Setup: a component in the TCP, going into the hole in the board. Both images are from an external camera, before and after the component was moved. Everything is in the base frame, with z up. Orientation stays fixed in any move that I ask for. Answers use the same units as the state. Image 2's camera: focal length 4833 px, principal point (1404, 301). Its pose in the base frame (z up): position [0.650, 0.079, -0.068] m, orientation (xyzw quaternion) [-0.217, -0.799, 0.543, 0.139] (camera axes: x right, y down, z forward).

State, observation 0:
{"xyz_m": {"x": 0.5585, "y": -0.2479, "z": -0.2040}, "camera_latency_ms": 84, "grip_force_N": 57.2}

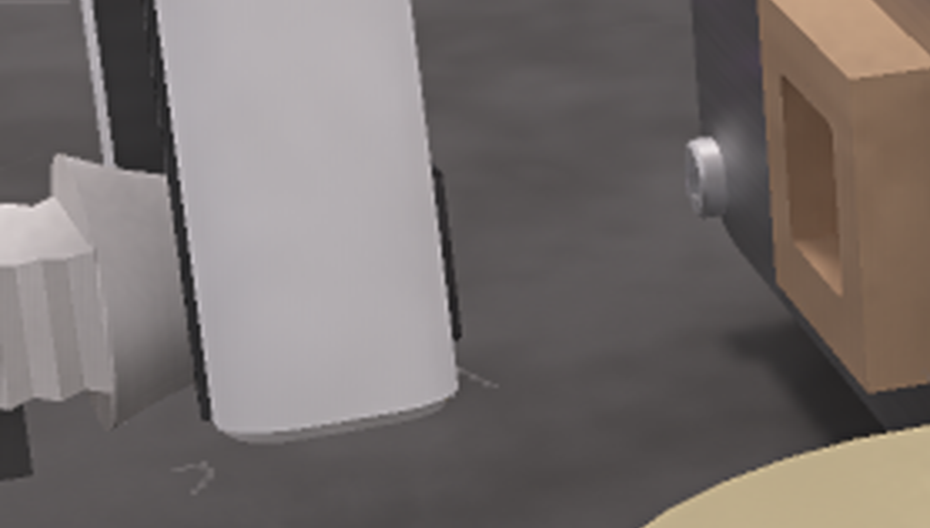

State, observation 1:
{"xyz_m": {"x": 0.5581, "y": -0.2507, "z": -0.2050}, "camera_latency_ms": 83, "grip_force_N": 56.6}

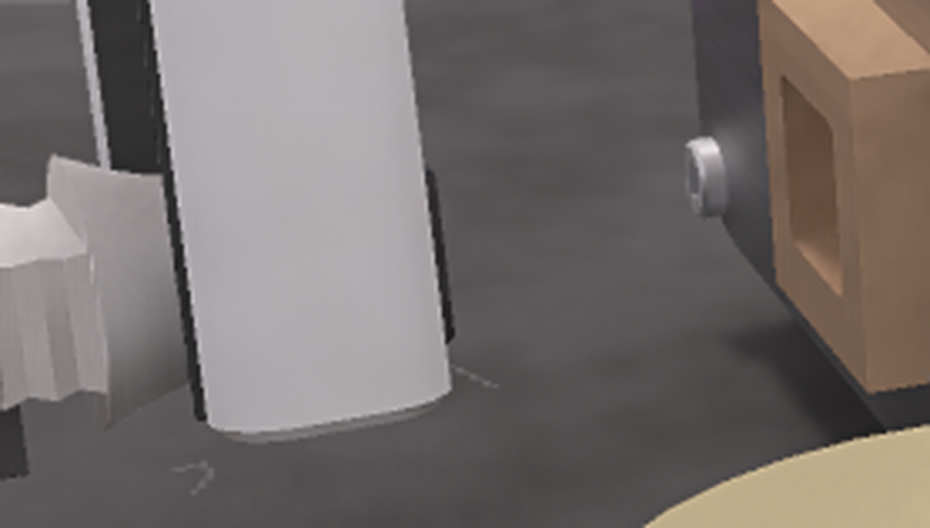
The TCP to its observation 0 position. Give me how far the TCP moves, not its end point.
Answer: {"x": 0.0004, "y": 0.0028, "z": 0.0010}

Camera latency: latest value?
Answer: 83 ms

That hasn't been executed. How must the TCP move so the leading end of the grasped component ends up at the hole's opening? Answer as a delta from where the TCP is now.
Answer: {"x": -0.0266, "y": 0.0105, "z": 0.0025}
